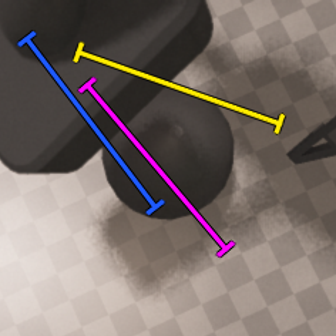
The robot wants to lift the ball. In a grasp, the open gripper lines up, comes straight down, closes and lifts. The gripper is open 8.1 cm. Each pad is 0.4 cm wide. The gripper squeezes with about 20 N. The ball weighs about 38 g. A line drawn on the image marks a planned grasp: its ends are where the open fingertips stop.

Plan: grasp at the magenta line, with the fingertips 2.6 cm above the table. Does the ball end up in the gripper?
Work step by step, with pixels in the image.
Open fingertips: (87, 85) and (225, 249)
Way in: clear.
The fingers overlap it by 2.2 cm from their tips.
Width at the pads: 4.7 cm
Once gripped, the pads press on it about 15° from head-on.
Weight: about 38 g
Center of mass: (167, 154), 0.7 cm horizontally from the middle of where it's gripped
The pads can hold that.
Answer: Yes
